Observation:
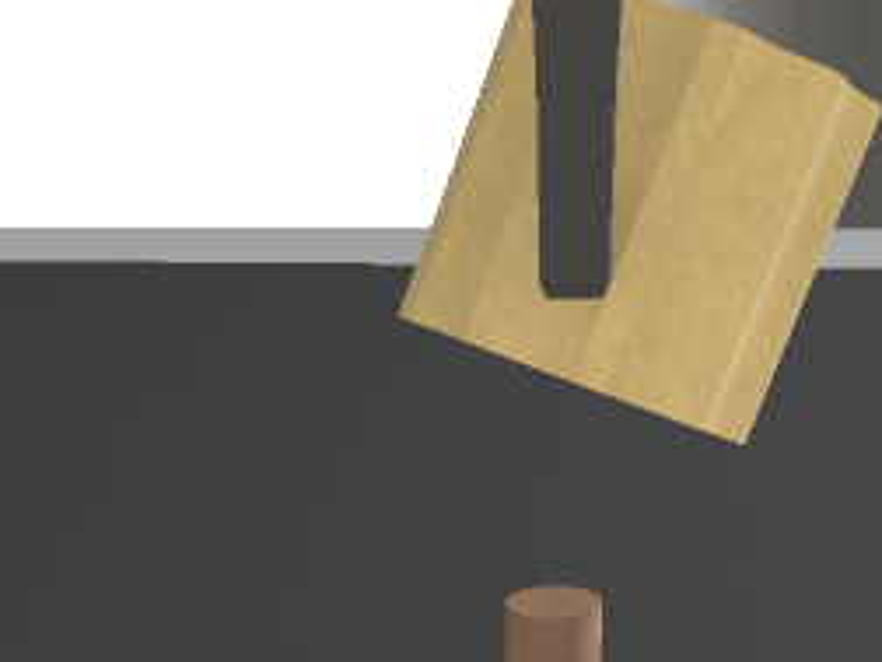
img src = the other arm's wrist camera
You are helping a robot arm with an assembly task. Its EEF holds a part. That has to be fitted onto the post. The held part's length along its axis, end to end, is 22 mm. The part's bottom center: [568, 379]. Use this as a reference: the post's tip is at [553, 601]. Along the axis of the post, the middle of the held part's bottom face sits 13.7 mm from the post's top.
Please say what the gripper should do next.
Swing the part's back end 21° left and 14° to the near side, pivoting on its bottom. Shift the part 0.8 mm left and 4.5 mm to the near side. Then slide it straight on.
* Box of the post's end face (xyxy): [505, 586, 601, 618]
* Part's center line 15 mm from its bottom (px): [657, 151]
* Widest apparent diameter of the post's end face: 96 px
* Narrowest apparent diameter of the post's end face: 32 px
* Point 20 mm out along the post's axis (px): [557, 297]
